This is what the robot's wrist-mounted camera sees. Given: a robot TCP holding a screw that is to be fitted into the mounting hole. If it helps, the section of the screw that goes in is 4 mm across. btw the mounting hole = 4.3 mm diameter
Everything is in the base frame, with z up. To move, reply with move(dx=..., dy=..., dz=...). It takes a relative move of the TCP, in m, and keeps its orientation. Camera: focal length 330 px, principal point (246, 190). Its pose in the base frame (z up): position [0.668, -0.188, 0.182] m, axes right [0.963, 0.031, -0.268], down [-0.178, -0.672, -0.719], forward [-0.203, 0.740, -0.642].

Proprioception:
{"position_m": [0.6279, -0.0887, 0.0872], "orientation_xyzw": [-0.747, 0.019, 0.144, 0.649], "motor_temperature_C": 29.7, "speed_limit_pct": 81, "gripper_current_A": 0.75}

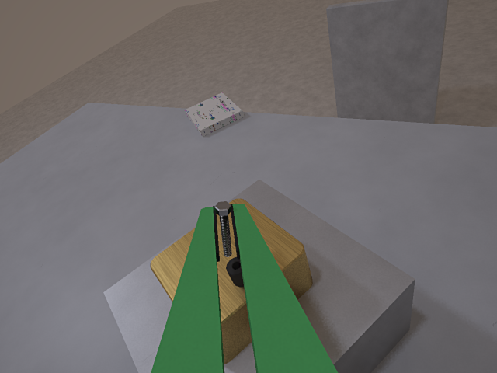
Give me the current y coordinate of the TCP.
-0.0887
